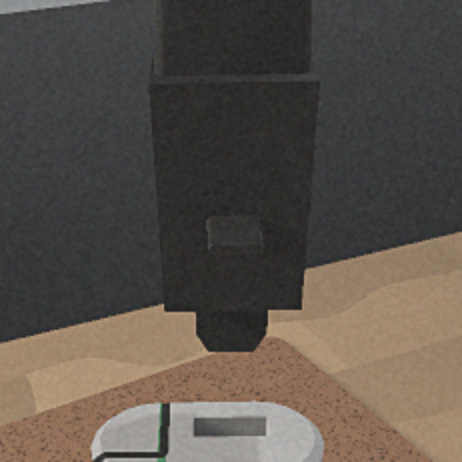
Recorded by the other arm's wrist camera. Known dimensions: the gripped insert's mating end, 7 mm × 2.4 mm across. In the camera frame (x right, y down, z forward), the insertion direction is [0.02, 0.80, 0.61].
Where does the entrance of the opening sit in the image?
[230, 425]

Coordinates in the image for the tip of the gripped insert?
[231, 347]

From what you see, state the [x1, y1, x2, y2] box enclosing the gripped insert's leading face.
[208, 343, 254, 352]

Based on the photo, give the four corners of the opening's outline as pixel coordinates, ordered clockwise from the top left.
[193, 416], [266, 415], [268, 434], [193, 436]

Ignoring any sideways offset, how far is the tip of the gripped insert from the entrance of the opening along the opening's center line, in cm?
1.01 cm

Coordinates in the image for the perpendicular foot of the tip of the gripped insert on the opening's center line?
[231, 347]

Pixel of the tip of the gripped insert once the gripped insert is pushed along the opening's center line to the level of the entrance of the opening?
[230, 425]
